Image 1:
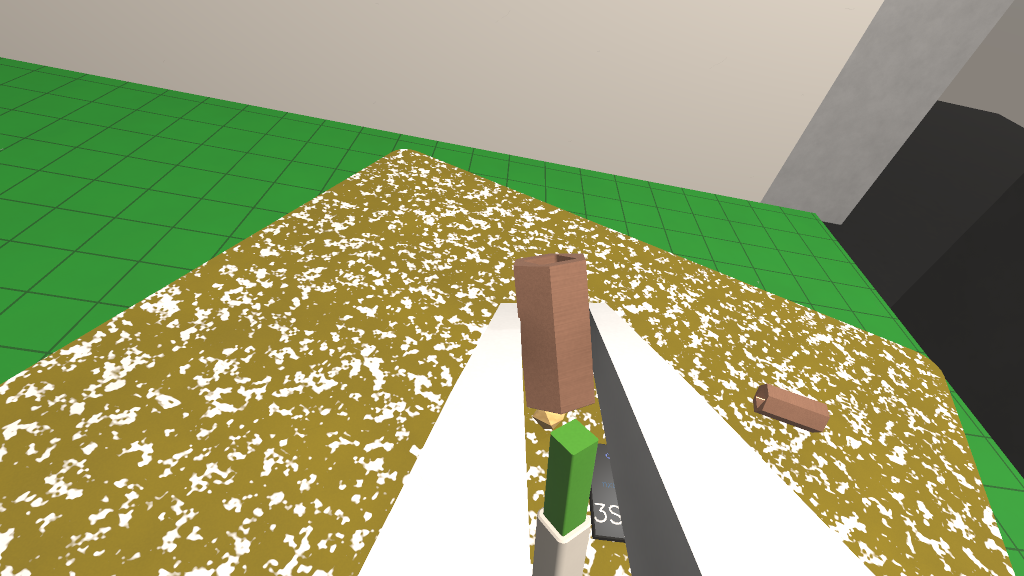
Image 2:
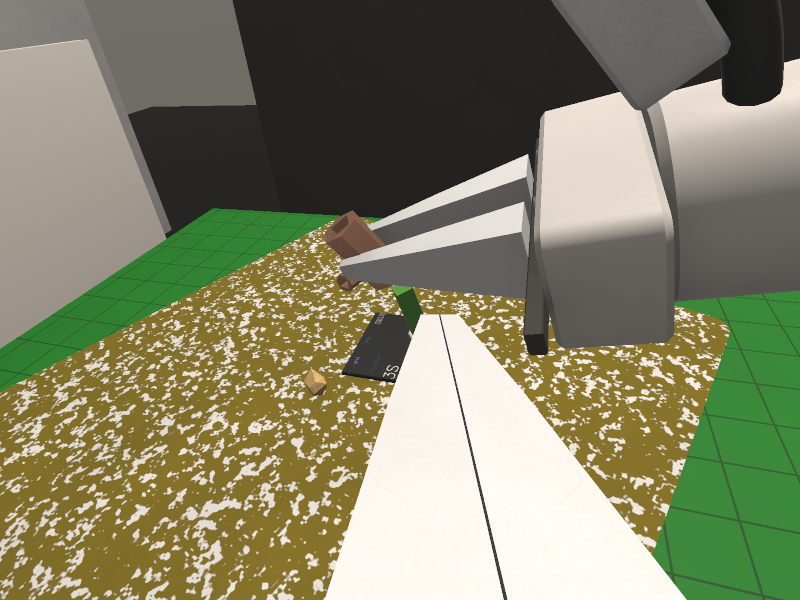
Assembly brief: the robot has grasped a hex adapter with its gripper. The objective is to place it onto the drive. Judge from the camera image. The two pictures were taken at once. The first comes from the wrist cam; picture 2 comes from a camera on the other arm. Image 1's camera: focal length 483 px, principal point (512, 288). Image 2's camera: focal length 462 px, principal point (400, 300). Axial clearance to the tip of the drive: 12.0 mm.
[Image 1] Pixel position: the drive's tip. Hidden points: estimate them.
(574, 436)
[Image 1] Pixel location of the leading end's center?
(560, 397)
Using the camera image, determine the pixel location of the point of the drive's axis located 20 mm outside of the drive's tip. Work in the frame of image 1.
(581, 378)
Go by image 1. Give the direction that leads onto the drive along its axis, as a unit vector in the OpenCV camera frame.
[-0.03, 0.87, 0.49]
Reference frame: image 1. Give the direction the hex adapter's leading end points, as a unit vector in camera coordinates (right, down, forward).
[0.09, 0.97, 0.21]
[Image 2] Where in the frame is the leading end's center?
(388, 275)
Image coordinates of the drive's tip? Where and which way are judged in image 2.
(401, 287)
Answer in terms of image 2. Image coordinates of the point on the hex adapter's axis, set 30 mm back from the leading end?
(348, 235)
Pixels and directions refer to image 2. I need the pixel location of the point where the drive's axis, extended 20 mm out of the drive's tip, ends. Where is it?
(388, 257)
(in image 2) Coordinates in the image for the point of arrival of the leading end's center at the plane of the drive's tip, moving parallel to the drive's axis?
(396, 293)
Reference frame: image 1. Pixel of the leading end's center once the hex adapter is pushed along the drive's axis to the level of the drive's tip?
(556, 430)
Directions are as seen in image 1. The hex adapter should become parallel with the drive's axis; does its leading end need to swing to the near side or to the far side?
Far side
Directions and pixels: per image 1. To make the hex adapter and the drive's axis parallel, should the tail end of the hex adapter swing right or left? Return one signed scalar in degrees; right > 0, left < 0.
10
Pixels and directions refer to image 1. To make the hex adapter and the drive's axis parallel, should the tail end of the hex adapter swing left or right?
Right
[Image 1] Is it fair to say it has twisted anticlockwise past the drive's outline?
No
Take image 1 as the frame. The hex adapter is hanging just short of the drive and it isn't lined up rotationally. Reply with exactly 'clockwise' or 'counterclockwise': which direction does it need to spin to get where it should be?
counterclockwise
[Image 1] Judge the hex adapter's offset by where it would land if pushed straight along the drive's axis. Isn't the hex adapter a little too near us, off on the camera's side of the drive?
No
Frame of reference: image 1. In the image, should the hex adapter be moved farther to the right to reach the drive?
Yes
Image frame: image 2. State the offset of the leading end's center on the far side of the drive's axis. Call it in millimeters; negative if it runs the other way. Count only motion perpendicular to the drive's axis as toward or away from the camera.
-3.1
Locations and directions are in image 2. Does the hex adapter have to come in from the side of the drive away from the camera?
No
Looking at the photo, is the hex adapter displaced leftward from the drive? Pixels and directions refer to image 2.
Yes
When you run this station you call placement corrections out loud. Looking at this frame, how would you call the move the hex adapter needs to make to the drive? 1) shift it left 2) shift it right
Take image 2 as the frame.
2
